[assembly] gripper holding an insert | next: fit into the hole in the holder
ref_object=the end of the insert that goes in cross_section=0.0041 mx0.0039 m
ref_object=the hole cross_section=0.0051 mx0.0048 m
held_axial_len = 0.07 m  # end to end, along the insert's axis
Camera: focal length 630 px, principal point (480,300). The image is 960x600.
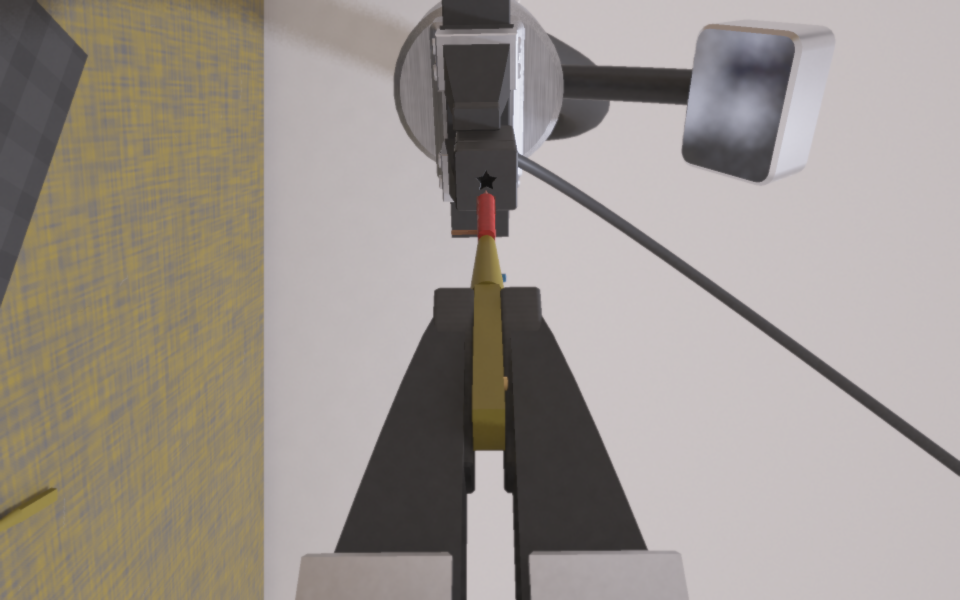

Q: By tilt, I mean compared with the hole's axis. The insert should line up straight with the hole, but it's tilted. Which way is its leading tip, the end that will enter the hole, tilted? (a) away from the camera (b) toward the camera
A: b
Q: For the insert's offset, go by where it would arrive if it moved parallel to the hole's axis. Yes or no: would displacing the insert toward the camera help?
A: No
